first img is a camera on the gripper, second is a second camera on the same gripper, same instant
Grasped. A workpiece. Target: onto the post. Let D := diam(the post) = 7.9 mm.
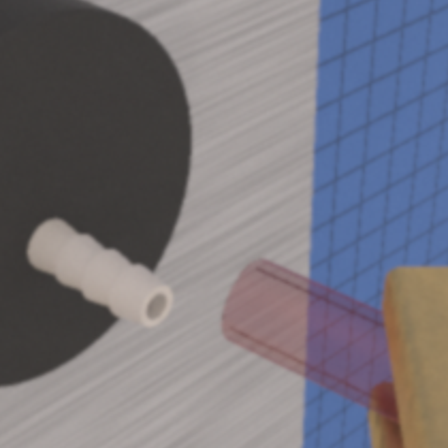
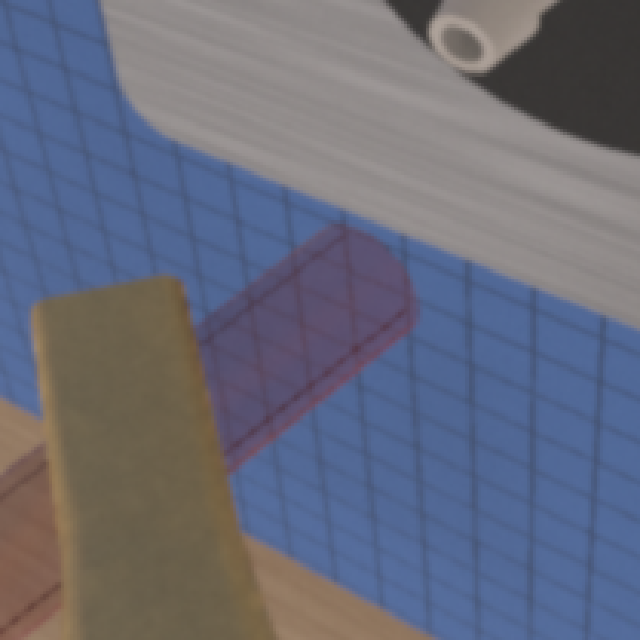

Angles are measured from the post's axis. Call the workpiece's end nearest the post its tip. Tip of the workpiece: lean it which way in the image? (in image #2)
Left

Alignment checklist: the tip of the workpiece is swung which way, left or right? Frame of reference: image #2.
right

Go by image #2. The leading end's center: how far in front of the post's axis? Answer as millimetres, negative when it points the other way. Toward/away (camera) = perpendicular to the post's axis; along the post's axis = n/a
-8.9
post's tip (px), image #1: [156, 306]
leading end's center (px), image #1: [244, 298]
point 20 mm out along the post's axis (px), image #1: [264, 369]
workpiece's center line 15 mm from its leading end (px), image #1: [349, 347]
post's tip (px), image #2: [461, 44]
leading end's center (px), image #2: [369, 276]
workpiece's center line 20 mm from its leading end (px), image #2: [198, 410]
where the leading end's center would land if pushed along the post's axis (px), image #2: [483, 138]
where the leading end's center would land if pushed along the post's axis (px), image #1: [145, 244]

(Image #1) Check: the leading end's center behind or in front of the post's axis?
in front

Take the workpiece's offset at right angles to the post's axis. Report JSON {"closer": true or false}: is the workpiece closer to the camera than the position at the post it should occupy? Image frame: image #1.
{"closer": true}
